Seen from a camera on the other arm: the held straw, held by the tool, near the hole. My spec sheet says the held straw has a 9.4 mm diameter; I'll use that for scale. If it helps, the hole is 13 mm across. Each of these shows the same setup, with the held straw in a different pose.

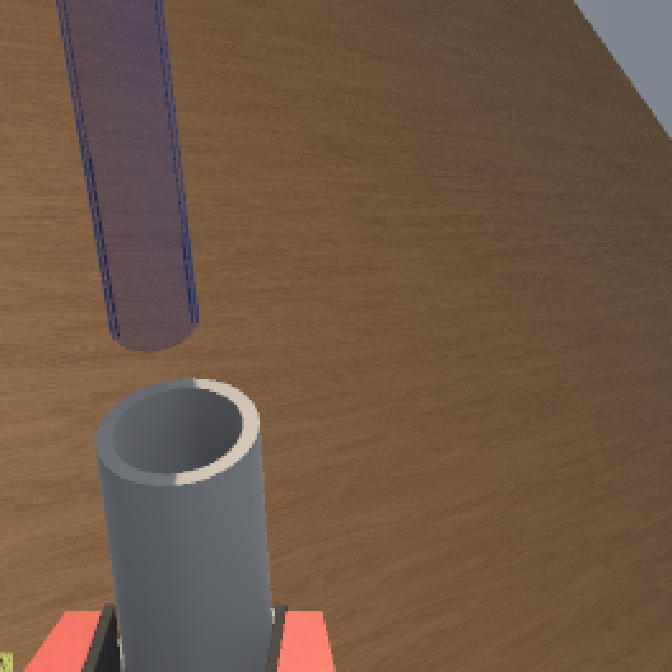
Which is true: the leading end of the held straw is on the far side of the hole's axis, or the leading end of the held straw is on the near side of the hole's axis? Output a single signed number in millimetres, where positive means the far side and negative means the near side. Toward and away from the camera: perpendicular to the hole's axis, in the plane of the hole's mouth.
+11.1

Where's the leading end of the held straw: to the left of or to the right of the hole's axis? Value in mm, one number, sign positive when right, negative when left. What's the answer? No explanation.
-1.3

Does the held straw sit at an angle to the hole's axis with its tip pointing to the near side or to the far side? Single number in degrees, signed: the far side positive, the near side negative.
+7

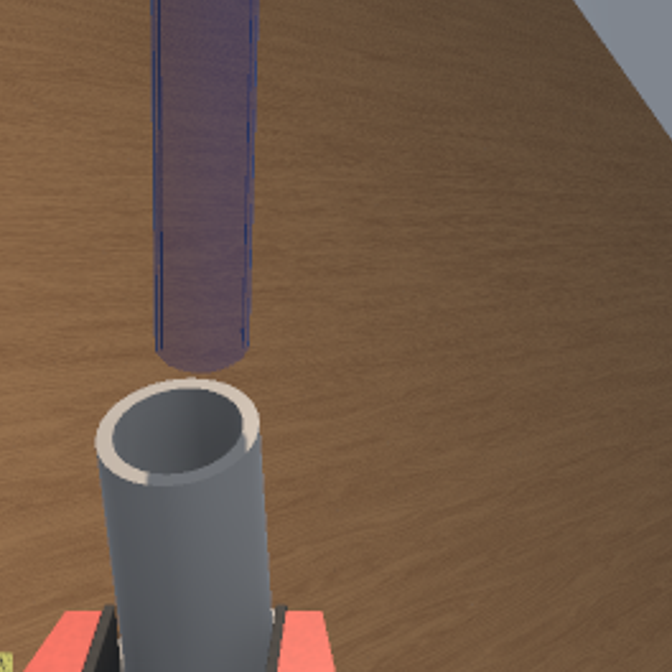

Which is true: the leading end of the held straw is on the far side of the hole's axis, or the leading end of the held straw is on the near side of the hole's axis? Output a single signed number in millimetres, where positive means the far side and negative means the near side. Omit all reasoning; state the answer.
+2.8

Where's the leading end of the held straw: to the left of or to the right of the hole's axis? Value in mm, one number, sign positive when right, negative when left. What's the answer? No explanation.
+3.1

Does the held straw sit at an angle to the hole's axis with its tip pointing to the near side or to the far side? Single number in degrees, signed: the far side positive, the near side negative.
+3

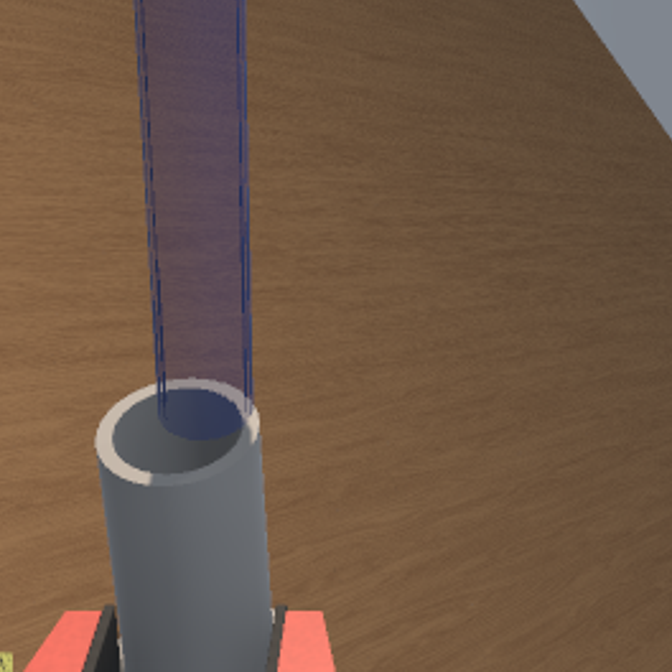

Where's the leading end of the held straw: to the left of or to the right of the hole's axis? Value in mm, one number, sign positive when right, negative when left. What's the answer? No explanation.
+2.9

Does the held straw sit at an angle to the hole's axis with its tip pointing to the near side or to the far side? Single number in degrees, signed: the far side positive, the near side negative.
+1
